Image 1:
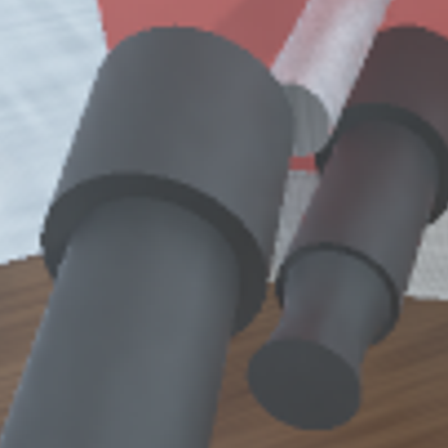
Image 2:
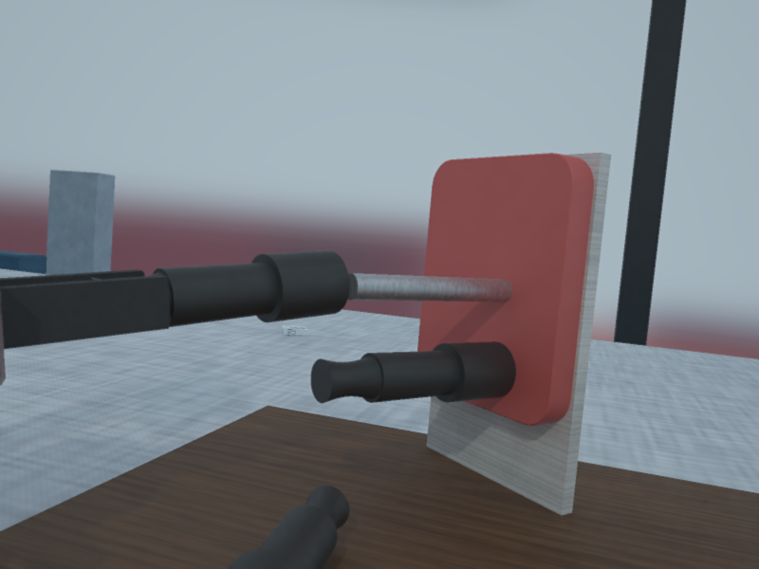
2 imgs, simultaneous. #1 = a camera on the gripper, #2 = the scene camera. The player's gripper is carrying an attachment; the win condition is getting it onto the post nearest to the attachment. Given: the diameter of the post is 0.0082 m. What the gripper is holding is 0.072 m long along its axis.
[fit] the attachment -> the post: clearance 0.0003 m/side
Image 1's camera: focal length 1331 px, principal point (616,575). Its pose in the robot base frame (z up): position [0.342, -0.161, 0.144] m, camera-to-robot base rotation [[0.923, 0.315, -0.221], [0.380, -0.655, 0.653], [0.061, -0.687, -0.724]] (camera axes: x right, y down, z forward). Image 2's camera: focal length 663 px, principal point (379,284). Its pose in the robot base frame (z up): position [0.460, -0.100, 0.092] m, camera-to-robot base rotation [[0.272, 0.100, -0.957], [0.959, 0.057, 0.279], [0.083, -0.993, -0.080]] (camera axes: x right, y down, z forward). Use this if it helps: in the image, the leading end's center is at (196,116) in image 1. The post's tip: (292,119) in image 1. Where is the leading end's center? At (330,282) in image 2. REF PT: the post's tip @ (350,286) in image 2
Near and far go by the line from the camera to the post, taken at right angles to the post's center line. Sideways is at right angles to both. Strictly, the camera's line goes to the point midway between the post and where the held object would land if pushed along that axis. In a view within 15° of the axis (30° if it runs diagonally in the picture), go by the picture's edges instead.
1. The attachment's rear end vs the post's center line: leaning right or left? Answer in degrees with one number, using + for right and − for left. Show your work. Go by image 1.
Leading end at (196,116)
30 mm back along its center line: (144,310)
If it were straight, that would be at (96,284)
The difference has a component of 55.4 px right
At about 12.34 px/mm, that's 55.4 / 12.34 = 4.5 mm
Its rear end leans asin(4.5 / 30) = 9° that way, so its leading end points left
=> 9
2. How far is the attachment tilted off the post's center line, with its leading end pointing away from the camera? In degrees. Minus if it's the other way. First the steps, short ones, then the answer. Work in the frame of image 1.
If it were straight, the attachment would be seen about 34° from end-on
It's seen about 35° from end-on
Its rear end leans 35 - 34 = 1° farther from the camera, so its leading end points closer to the camera
=> -1
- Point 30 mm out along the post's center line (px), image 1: (209,286)
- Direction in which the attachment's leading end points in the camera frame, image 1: [-0.04, -0.78, 0.62]
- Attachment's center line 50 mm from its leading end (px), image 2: (178,296)
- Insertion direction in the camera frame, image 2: [0.83, 0.02, 0.56]
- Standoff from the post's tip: 1.6 mm
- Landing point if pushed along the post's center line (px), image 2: (335,282)
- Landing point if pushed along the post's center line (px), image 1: (200,108)
